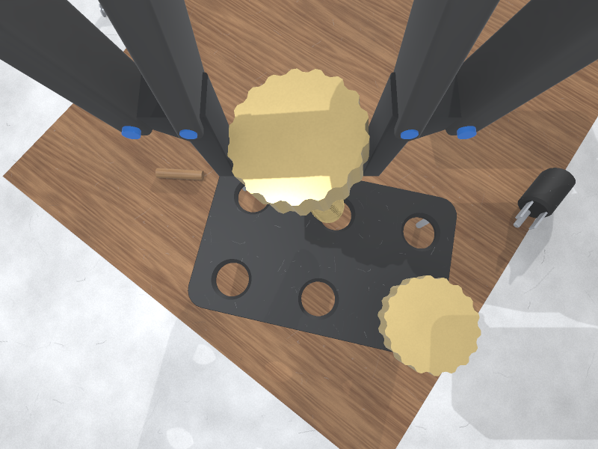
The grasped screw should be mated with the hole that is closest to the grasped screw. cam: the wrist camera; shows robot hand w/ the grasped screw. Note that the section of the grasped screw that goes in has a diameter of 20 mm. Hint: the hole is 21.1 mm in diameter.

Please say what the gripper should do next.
Swing the grasped screw's upper end 11 degrees right, pivoting on its tip. Shift the grasped screw 7 mm right. Then guide it straight in.
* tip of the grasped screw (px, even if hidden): [328, 207]
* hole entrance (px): [335, 213]
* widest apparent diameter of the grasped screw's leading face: 30 px
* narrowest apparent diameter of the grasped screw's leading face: 29 px
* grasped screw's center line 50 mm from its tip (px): [315, 180]
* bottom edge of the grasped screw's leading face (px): [328, 222]
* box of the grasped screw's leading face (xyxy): [313, 192, 343, 222]
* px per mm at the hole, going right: 1.5
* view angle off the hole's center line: 15 degrees
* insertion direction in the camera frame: [0.00, 0.21, 0.98]
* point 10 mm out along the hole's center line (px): [337, 209]
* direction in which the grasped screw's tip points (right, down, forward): [0.19, 0.20, 0.96]
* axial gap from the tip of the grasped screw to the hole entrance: 16 mm
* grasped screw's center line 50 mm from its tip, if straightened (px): [337, 179]
